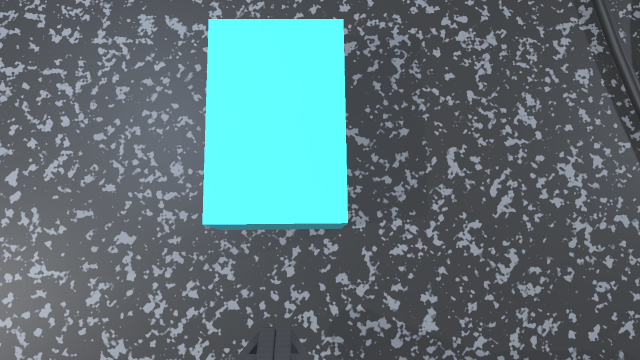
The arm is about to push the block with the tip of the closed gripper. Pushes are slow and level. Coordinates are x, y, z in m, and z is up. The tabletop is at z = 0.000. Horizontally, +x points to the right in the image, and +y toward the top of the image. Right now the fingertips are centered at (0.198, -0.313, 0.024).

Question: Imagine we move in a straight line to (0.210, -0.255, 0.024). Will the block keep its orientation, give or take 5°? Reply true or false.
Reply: false
